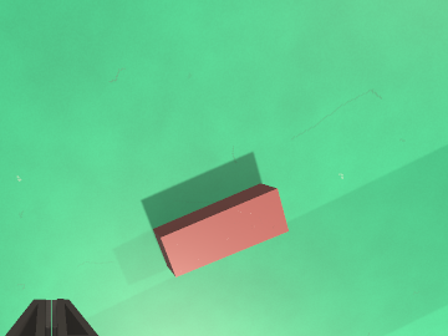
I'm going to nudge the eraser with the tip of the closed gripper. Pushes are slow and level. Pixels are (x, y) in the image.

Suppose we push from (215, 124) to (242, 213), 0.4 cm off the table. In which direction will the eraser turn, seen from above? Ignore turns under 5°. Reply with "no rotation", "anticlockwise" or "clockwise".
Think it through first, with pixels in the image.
In the image, it goes mostly down.
The center of mass is at (218, 230).
The push's line passes right of the center of mass.
Pushing down, right of the center of mass, turns it clockwise.
Answer: clockwise
